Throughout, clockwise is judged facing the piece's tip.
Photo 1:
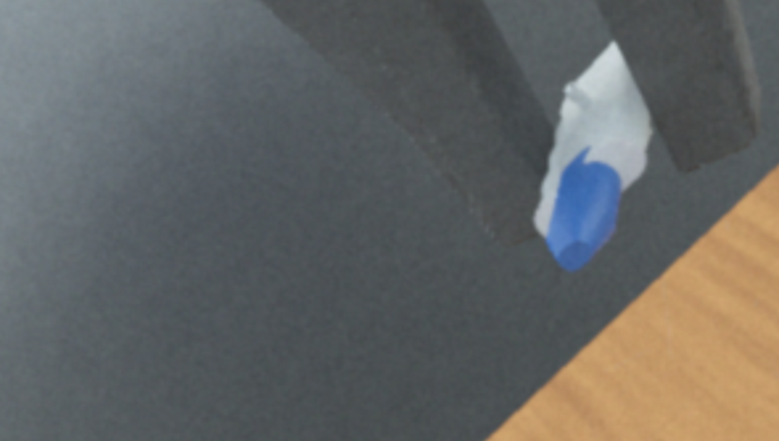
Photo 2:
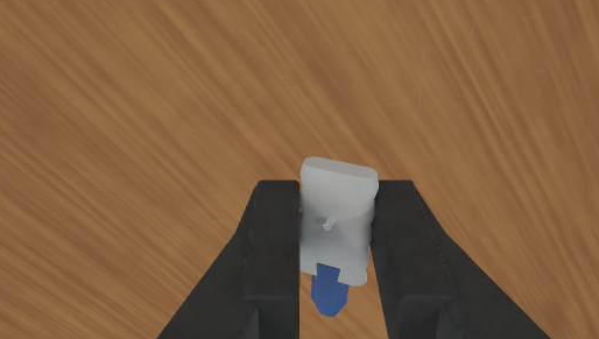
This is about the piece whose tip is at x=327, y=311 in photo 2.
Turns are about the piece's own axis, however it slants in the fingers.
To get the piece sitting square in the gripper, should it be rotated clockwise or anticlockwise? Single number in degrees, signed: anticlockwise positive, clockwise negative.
-22
